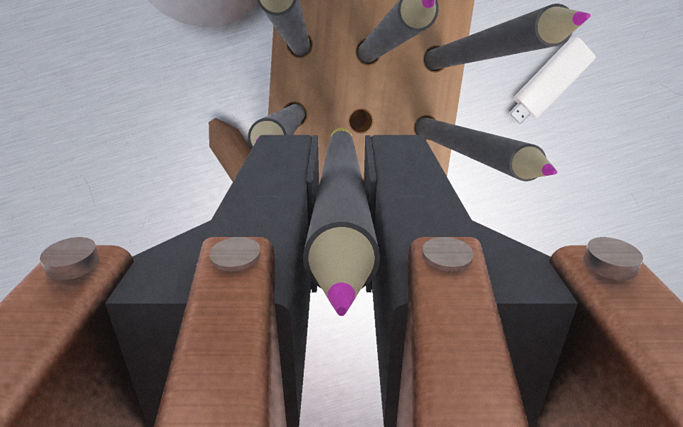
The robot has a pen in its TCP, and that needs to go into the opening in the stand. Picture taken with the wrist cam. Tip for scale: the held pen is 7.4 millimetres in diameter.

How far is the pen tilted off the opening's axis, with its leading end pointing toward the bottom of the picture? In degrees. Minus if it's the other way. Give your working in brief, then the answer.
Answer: Leading end at (341, 138)
50 mm back along its center line: (341, 159)
If it were straight, that would be at (350, 159)
The difference has a component of 0.6 px toward the bottom of the picture
At about 4.26 px/mm, that's 0.6 / 4.26 = 0.1 mm
Its rear end leans asin(0.1 / 50) = 0° that way
=> 0
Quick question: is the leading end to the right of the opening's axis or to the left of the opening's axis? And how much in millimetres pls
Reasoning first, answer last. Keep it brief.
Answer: Leading end at (341, 138), opening at (360, 121)
Gap along the axis ≈ 25.5 mm
Pushed straight in, it lands at (338, 132)
Its miss has a component of 22.0 px left
Scale that way ≈ 2.59 px/mm
Offset = 22.0 / 2.59 = 8.5 mm
=> 8.5 mm left
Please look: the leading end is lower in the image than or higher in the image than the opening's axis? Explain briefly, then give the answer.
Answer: Leading end at (341, 138), opening at (360, 121)
Gap along the axis ≈ 25.5 mm
Pushed straight in, it lands at (338, 132)
Its miss has a component of 11.2 px toward the bottom of the picture
Scale that way ≈ 2.63 px/mm
Offset = 11.2 / 2.63 = 4.3 mm
=> Lower
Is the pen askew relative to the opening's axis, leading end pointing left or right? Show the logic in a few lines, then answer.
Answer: Leading end at (341, 138)
50 mm back along its center line: (341, 159)
If it were straight, that would be at (350, 159)
The difference has a component of 8.7 px left
At about 4.27 px/mm, that's 8.7 / 4.27 = 2.0 mm
Its rear end leans asin(2.0 / 50) = 2° that way, so its leading end points right
=> Right
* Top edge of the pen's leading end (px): (341, 130)
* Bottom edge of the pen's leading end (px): (341, 146)
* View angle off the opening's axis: 6 degrees
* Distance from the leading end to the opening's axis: 9.5 mm
